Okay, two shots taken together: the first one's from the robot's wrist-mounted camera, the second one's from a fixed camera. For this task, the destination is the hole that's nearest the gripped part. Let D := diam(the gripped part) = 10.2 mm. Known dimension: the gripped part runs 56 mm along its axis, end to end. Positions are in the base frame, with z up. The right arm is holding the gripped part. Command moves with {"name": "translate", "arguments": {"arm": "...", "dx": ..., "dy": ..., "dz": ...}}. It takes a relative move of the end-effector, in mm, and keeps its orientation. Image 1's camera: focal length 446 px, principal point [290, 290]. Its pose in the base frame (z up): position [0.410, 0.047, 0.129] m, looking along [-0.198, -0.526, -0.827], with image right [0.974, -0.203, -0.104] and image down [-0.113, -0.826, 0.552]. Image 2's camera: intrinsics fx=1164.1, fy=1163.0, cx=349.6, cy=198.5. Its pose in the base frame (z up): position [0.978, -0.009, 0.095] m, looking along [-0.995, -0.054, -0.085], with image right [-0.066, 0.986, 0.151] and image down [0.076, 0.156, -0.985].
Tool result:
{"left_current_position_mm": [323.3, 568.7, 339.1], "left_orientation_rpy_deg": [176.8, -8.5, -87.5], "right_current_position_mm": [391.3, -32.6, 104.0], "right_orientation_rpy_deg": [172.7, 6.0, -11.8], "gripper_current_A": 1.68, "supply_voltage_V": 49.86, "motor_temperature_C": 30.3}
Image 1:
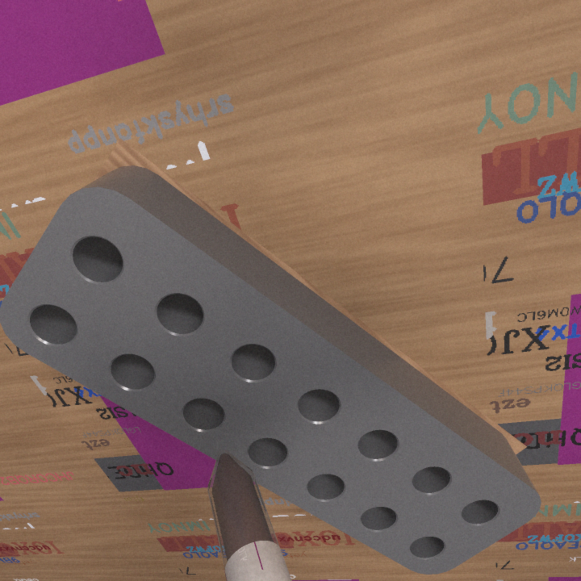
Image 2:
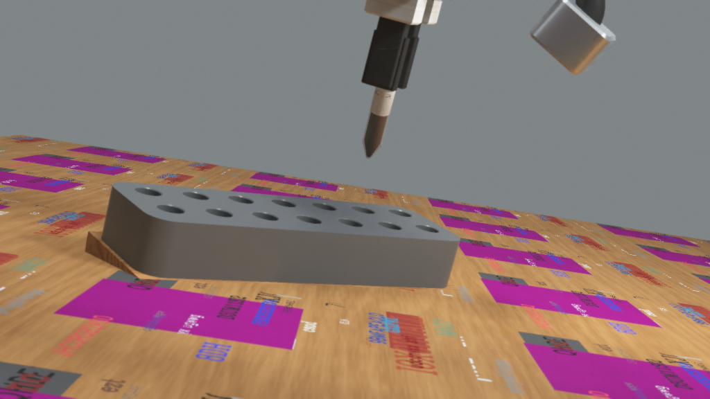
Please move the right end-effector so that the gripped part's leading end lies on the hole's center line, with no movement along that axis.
{"name": "translate", "arguments": {"arm": "right", "dx": 4.2, "dy": -0.6, "dz": -0.5}}
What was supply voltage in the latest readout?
49.86 V
